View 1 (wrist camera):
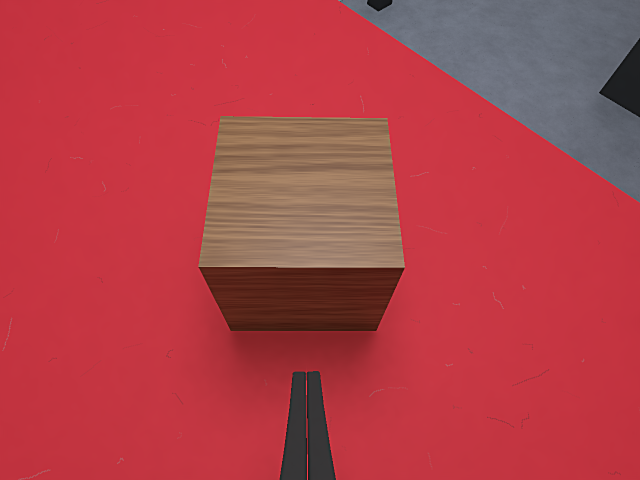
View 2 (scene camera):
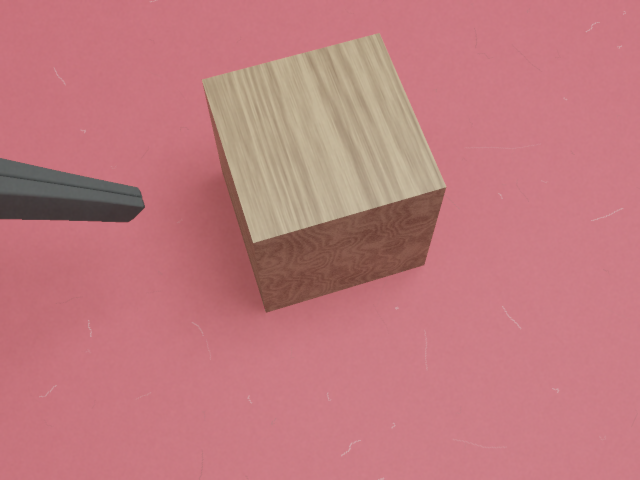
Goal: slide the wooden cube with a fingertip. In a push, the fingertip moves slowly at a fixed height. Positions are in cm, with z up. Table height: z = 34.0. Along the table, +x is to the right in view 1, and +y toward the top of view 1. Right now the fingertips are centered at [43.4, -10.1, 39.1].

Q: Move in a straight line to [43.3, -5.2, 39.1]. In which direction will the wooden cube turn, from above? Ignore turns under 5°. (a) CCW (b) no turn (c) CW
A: b

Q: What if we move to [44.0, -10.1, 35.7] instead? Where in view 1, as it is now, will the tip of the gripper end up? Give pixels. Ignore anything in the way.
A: [322, 402]

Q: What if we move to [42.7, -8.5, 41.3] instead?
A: [279, 306]

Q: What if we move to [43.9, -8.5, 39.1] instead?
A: [323, 329]

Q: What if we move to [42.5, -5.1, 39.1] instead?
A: [281, 236]

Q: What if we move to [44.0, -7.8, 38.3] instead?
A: [323, 318]

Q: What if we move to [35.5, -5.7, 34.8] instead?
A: [122, 295]
